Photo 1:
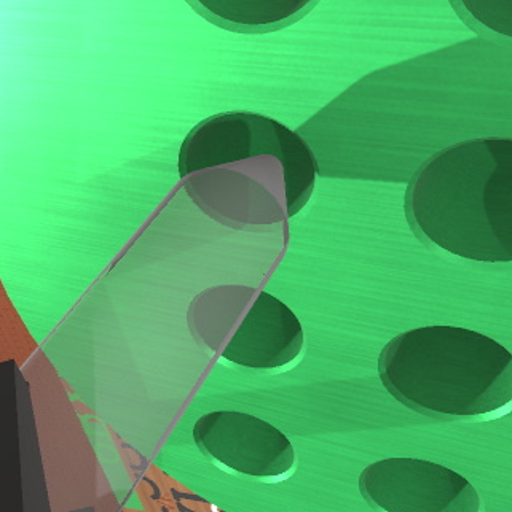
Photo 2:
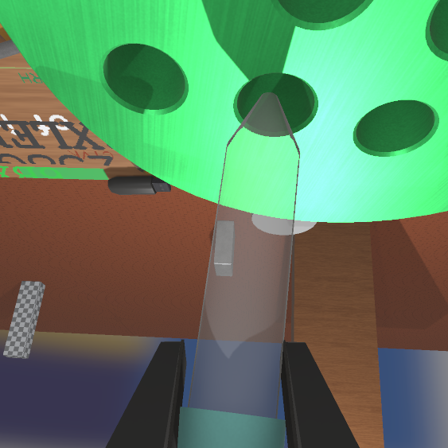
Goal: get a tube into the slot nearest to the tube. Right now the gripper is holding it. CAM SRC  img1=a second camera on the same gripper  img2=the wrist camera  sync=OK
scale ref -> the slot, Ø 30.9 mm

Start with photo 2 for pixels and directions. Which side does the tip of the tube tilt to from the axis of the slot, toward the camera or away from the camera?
toward

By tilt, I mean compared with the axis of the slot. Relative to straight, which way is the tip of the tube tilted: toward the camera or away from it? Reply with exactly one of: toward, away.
toward
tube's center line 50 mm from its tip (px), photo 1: (173, 295)
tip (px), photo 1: (268, 167)
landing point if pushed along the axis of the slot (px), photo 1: (270, 163)
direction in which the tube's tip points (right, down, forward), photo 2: [0.12, -0.95, 0.30]
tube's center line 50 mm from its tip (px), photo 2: (255, 215)
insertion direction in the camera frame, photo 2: [0.06, -0.93, 0.36]
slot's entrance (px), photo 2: (275, 107)

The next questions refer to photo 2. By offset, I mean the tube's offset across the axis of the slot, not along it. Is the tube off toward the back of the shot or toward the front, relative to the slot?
Toward the front

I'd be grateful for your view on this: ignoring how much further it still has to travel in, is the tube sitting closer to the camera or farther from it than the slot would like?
closer
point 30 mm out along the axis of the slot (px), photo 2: (273, 170)

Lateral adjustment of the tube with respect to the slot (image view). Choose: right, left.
Right

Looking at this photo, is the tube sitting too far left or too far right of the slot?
It's sitting too far left.

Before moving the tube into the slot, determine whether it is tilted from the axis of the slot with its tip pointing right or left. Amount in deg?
right, 4°

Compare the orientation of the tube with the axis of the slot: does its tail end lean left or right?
left
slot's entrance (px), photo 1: (246, 174)
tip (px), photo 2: (269, 98)
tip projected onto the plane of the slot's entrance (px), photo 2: (269, 95)

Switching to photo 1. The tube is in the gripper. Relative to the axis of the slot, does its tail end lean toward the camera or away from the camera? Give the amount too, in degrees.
toward, 1°
